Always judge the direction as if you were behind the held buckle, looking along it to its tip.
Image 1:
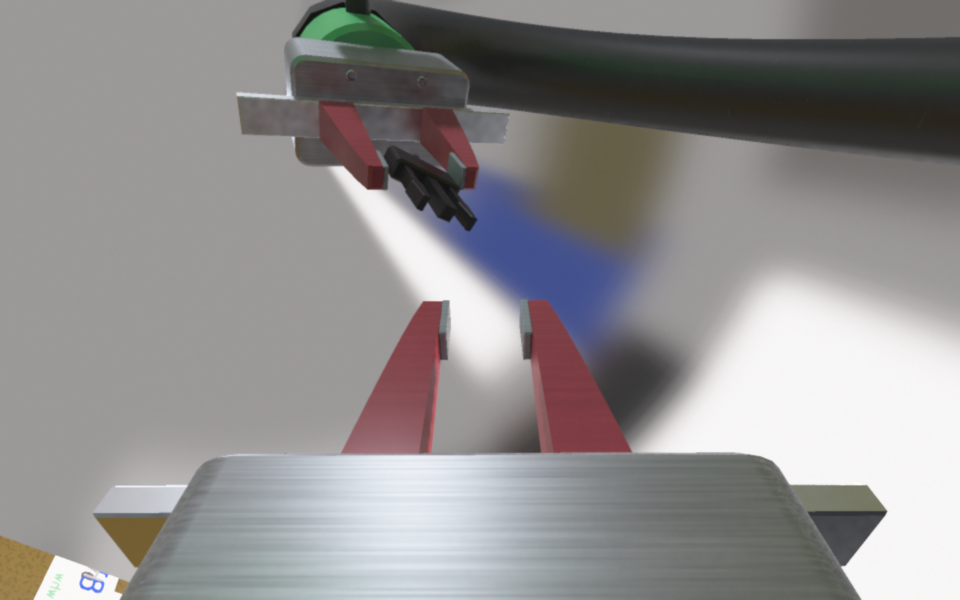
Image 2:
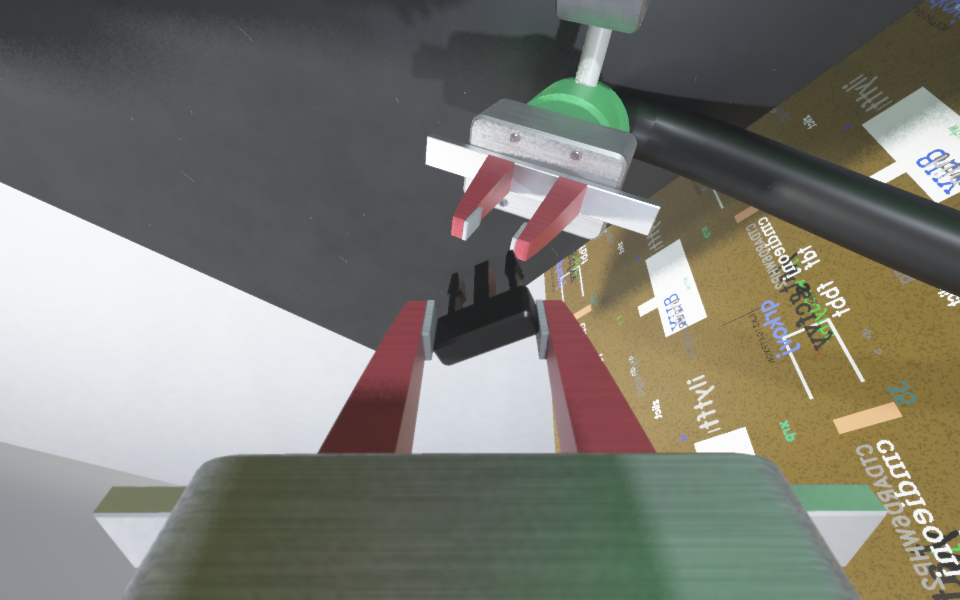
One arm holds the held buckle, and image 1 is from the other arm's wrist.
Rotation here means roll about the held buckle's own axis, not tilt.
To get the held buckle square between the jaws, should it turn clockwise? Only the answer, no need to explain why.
yes
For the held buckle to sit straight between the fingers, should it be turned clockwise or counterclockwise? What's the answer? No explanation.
clockwise
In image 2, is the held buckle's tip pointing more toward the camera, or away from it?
away
